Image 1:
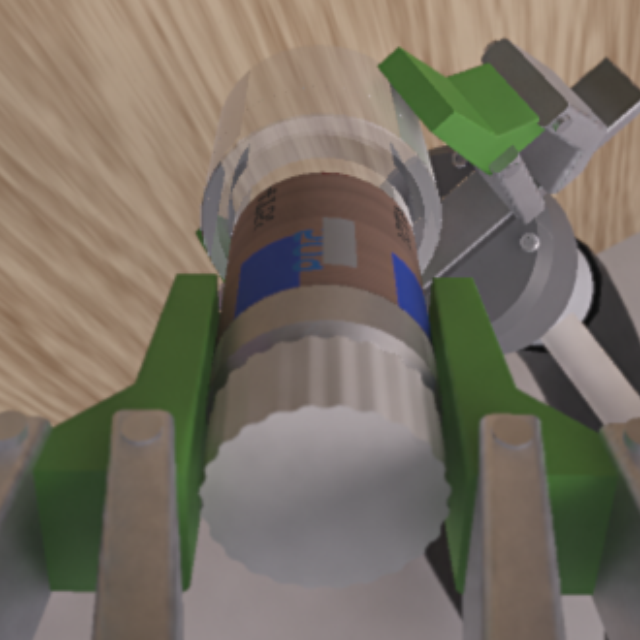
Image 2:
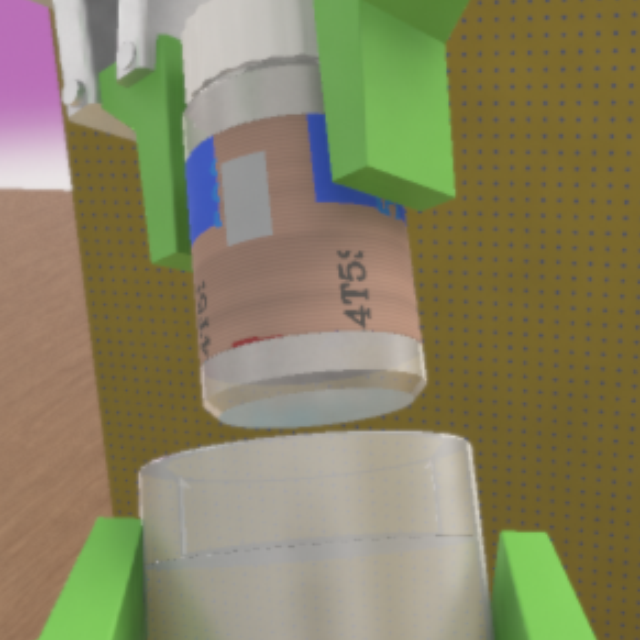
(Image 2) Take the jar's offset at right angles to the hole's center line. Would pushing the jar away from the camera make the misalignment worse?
Yes

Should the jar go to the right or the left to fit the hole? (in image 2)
It should go to the left.

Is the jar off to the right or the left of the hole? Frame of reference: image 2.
It's off to the right.
